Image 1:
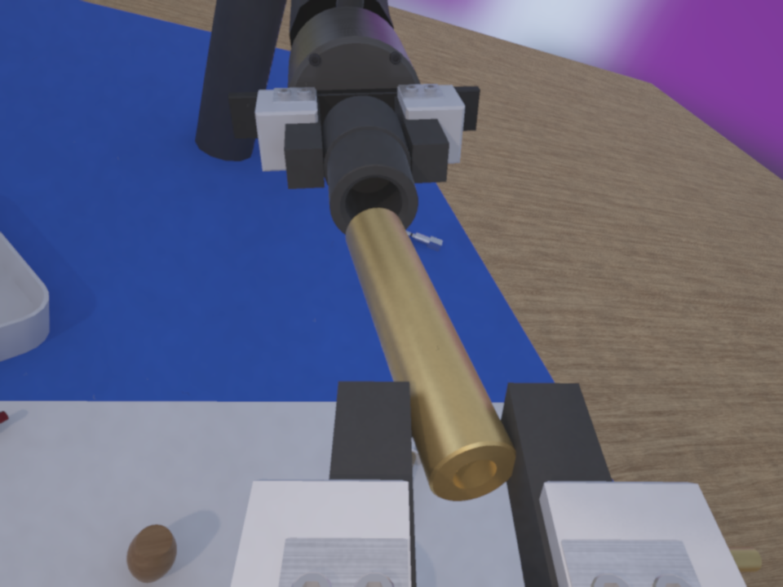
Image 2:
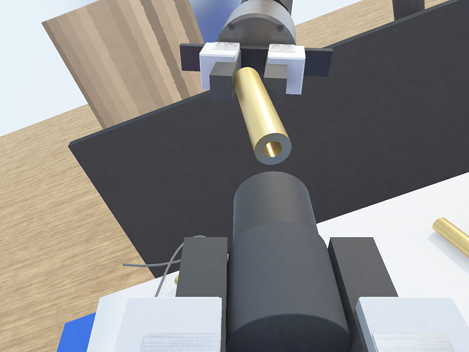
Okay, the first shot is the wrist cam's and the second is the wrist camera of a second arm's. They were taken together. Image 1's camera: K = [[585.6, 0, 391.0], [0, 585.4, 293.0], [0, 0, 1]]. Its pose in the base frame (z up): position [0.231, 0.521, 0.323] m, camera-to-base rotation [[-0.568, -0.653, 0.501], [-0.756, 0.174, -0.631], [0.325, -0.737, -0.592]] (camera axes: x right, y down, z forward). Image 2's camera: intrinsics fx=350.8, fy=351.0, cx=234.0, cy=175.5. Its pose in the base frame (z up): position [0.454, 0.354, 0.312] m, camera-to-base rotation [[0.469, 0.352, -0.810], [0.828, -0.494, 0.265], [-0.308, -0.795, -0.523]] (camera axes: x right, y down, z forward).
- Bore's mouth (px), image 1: [374, 206]
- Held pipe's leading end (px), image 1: [374, 234]
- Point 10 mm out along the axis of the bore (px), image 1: [377, 221]
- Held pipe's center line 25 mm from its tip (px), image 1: [395, 284]
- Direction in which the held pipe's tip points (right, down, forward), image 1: [-0.24, -0.60, 0.77]
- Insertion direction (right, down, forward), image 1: [-0.11, -0.61, 0.78]
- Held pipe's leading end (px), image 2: [273, 149]
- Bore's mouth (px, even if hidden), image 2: [271, 201]
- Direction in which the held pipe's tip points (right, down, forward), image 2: [0.12, 0.59, -0.80]
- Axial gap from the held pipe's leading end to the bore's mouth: 27.9 mm
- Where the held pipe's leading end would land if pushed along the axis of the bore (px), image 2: [278, 188]
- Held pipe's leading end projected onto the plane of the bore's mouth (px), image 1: [366, 188]

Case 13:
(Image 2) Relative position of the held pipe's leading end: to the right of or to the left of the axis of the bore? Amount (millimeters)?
3.5 mm right

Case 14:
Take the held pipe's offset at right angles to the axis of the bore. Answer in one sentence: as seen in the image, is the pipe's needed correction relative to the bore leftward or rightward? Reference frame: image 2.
Its needed correction is leftward.

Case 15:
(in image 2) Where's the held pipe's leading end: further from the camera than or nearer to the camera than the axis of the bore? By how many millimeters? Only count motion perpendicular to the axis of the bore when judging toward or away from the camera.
6.2 mm nearer

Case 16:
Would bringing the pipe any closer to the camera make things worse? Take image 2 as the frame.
Yes

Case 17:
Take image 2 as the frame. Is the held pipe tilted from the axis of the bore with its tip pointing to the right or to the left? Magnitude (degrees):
7° right

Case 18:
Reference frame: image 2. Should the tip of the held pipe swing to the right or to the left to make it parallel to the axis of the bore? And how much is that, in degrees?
7° left

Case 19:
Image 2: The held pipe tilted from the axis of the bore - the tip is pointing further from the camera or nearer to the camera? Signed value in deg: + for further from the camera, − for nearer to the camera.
1

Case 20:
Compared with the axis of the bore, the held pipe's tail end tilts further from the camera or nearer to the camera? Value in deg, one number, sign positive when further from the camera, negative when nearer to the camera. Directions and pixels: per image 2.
-1
